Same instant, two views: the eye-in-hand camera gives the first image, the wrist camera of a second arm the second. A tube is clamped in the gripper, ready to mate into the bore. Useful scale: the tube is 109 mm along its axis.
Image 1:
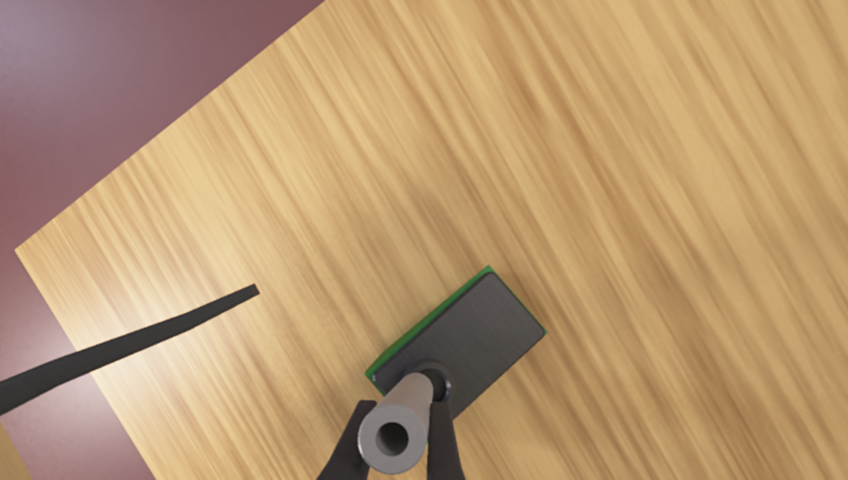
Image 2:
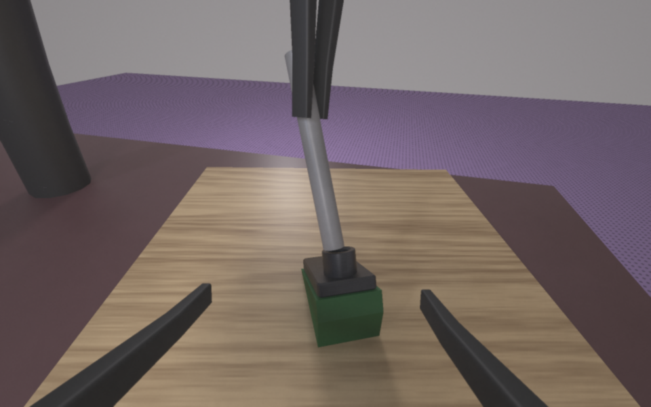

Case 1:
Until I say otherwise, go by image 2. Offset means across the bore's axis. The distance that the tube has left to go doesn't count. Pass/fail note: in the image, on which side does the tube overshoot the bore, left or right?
Left
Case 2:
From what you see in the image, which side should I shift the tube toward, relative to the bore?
The right
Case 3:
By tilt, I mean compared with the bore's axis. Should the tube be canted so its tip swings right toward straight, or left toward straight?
Left
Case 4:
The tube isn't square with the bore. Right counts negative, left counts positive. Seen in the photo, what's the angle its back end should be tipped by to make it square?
-6°
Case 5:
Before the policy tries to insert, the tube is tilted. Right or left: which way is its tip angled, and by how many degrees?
Right, 6 degrees
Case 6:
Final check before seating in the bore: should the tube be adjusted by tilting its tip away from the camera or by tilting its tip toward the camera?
It should be adjusted by tilting its tip 3° toward the camera.
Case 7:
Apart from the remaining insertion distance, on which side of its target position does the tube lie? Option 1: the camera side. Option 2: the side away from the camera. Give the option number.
1
